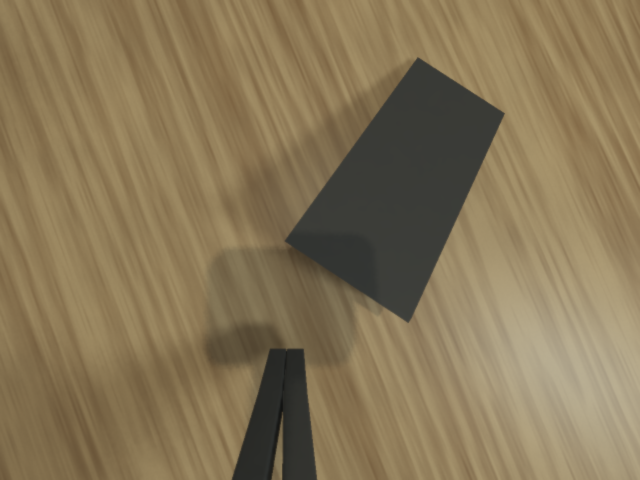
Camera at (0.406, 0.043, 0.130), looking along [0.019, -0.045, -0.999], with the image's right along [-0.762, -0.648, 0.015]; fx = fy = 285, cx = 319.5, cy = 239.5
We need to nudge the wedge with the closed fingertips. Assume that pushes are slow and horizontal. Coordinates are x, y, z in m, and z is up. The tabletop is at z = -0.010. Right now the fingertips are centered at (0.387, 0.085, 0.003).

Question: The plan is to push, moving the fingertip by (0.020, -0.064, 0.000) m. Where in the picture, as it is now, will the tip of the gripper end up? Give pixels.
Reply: (347, 215)

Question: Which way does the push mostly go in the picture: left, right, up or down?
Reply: up

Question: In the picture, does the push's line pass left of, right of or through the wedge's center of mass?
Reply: Left of it

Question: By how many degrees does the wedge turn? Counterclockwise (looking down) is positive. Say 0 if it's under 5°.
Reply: -9
